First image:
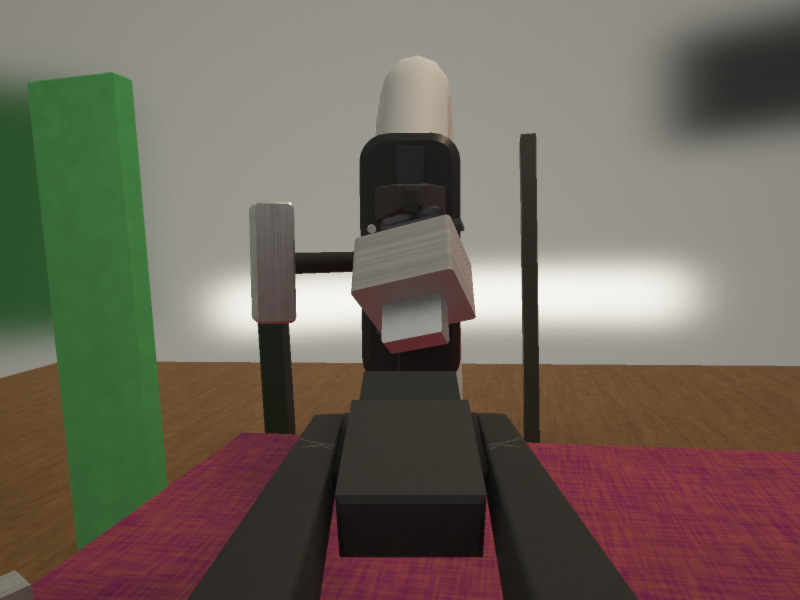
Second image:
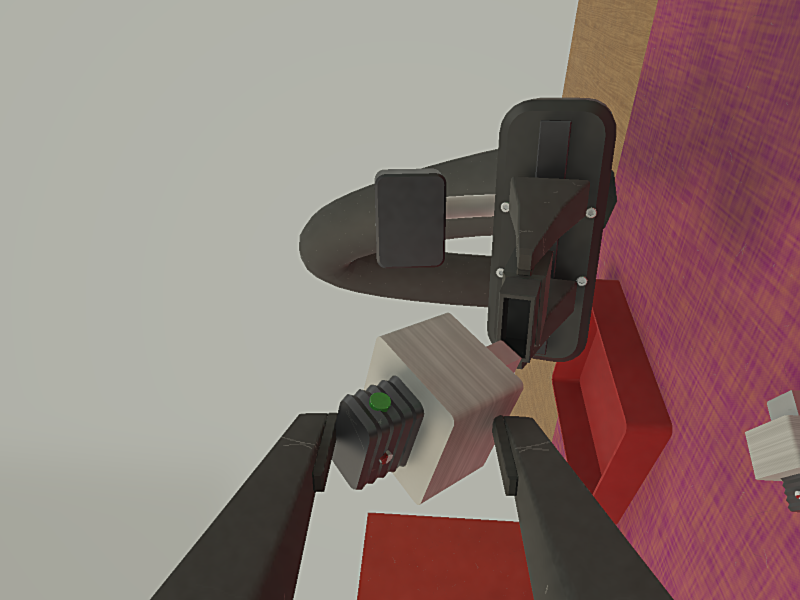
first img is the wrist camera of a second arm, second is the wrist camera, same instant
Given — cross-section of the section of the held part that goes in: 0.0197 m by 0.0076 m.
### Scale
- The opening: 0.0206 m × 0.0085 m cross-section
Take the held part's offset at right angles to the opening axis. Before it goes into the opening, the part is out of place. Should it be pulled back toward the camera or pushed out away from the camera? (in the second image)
Pulled back
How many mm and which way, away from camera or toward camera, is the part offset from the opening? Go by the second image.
1.8 mm away from the camera.
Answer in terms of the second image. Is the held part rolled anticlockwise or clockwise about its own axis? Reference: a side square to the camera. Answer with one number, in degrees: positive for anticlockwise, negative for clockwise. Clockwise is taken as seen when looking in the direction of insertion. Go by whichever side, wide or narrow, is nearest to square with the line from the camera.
28
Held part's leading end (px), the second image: [500, 373]
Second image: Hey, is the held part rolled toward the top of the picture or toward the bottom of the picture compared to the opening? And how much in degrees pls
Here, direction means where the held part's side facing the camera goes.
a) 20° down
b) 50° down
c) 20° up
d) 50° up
a
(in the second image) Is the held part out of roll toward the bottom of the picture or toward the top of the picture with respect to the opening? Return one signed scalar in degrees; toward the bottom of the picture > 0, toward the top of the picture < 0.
20
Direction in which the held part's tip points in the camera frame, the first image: [-0.01, 0.81, -0.59]
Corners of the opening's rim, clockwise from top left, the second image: [503, 297], [530, 300], [525, 358], [499, 354]
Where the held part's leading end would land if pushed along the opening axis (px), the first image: [416, 389]
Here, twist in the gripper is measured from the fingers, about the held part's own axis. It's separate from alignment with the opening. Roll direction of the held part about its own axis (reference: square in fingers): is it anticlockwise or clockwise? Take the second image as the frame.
Clockwise
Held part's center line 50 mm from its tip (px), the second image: [352, 444]
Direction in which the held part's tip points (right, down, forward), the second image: [0.78, -0.24, 0.58]
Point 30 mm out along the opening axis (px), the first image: [409, 339]
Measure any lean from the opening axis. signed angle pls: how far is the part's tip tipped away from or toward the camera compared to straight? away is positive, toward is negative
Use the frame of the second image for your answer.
-8°
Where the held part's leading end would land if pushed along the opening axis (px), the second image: [514, 333]
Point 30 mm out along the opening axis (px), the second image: [499, 372]
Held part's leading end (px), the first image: [415, 343]
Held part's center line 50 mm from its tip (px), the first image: [414, 225]
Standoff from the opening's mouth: 2.72 cm
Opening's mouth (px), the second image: [514, 328]
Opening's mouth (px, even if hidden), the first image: [409, 389]
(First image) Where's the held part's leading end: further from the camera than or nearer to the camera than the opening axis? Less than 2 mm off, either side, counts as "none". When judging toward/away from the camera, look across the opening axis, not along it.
none
